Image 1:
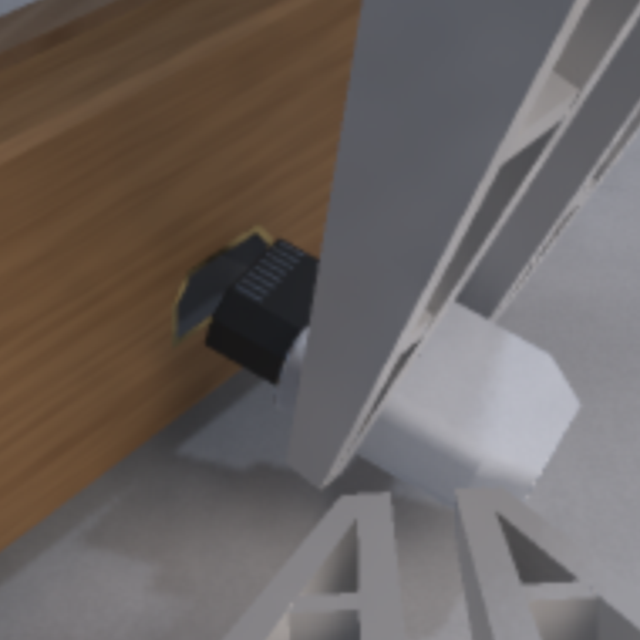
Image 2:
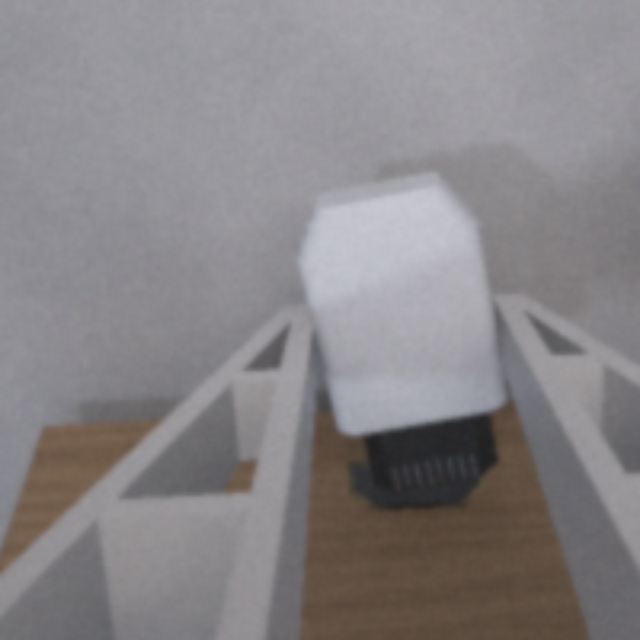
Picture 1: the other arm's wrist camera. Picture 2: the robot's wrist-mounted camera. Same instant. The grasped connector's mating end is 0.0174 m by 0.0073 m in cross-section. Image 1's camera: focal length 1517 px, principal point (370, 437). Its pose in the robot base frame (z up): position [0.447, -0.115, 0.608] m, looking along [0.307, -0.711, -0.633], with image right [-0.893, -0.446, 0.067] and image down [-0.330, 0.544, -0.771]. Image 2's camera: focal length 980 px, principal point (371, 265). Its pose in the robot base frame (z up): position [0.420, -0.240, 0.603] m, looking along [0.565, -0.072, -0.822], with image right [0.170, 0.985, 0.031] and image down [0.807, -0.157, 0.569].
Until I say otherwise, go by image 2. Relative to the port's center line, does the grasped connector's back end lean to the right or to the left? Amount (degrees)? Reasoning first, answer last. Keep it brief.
Tip at (436, 471)
30 mm back along its center line: (394, 271)
If it were straight, that would be at (435, 296)
The difference has a component of 41.3 px to the left
At about 8.07 px/mm, that's 41.3 / 8.07 = 5.1 mm
Its back end leans asin(5.1 / 30) = 10° that way, so its tip points to the right
=> 10° left
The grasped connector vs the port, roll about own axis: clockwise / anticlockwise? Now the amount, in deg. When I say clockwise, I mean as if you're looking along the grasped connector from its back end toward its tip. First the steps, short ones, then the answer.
Across its tip, its midline runs from (374, 482) to (498, 460)
Matched to the port, that would run from (374, 482) to (498, 460)
So it's rolled about 0°
=> 0°
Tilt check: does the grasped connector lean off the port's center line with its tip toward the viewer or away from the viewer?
Toward
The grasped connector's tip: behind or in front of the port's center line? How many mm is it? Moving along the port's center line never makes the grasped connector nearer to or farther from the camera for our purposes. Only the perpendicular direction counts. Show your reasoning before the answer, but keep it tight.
Image 2: tip at (436, 471), port at (417, 482)
Image 1: tip at (246, 283), port at (223, 280)
Let g be the gap along the axis, d the offset away from image 2's camera, and s the offset to the right in image 2
s ≈ 2.7 mm
In image 2 it looks 1.5 mm out along the axis: 0.68 g + 0.73 d - 0.01 s = 1.5
In image 1 it looks -0.7 mm across the axis (down is positive): 0.81 d + 0.59 s = -0.7
Solving: g = 5.3 mm, d = -2.8 mm
=> 2.8 mm in front
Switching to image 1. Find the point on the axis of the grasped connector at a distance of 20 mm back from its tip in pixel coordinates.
(392, 367)
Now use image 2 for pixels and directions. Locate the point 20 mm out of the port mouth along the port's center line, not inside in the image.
(415, 377)
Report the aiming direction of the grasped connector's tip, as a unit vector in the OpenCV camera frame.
[0.20, 0.92, 0.34]
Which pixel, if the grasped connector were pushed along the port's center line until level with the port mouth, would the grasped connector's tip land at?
(436, 498)
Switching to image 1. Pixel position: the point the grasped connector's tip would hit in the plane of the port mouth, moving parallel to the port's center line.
(210, 267)
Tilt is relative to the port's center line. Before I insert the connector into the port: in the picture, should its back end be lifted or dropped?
Lifted
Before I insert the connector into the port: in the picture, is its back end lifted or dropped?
Dropped
